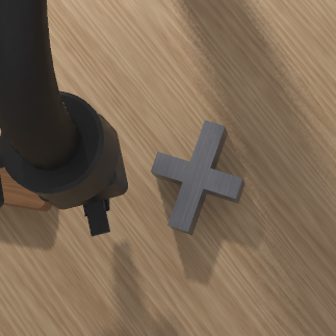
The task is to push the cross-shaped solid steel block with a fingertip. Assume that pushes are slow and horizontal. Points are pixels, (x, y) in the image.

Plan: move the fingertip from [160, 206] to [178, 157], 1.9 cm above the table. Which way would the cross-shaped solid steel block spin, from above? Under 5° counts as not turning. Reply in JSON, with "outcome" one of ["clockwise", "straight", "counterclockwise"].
{"outcome": "clockwise"}
